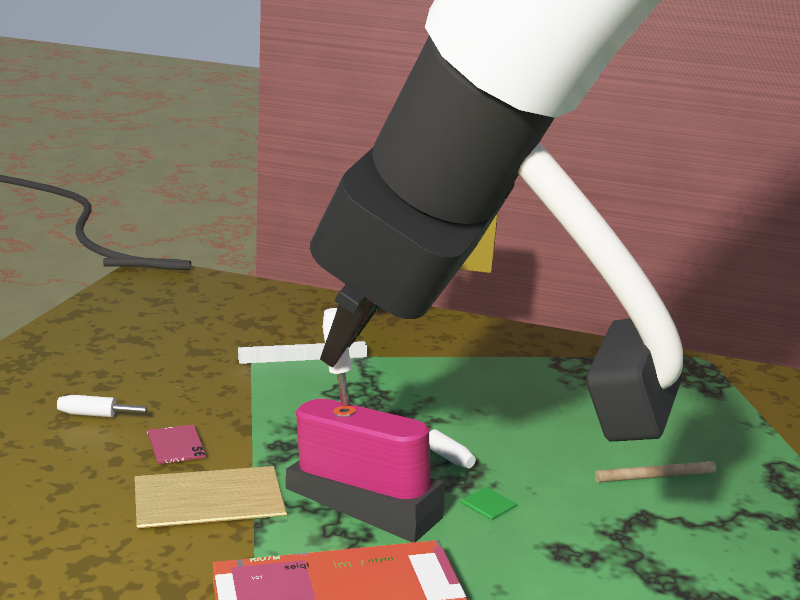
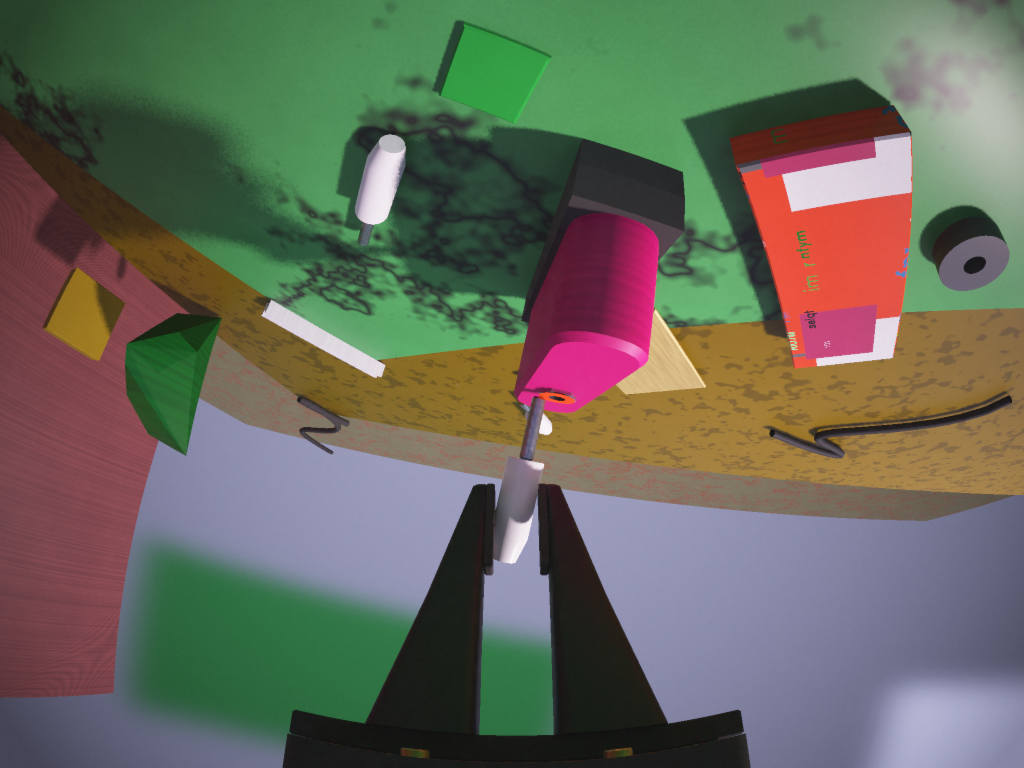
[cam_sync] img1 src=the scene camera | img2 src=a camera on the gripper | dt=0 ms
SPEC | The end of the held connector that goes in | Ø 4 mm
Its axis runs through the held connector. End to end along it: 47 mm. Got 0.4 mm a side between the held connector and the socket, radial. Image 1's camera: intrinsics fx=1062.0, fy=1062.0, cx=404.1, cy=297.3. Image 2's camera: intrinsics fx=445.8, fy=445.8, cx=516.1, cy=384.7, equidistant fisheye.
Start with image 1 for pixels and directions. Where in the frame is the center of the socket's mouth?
(344, 410)

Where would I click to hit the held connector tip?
(345, 405)

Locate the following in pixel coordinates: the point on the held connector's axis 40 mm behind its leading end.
(333, 324)

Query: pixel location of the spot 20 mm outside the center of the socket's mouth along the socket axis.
(342, 370)

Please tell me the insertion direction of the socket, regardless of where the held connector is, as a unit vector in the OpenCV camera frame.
[0.03, 0.95, 0.31]

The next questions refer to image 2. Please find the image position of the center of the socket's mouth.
(556, 398)

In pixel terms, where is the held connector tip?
(539, 397)

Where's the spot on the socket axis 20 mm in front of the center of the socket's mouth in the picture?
(542, 468)

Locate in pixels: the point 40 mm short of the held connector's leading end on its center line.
(508, 536)

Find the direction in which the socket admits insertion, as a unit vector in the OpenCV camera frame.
[0.20, -0.95, 0.25]

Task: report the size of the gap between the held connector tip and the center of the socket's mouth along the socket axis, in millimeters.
0.3 mm

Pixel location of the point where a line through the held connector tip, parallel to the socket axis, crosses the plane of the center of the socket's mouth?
(539, 396)

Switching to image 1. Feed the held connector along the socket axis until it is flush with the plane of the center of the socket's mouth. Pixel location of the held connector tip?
(345, 405)

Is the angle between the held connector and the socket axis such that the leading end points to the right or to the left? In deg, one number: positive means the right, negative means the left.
5

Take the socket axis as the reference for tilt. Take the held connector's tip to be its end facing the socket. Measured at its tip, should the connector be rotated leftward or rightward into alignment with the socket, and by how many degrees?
Leftward, 5°

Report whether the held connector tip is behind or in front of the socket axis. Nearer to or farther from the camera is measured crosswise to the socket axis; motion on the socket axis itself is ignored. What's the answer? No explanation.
behind

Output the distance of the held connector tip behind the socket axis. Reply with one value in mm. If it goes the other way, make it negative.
5.1

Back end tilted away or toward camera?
away

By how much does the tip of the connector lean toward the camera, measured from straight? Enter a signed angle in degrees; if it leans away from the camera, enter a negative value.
3°
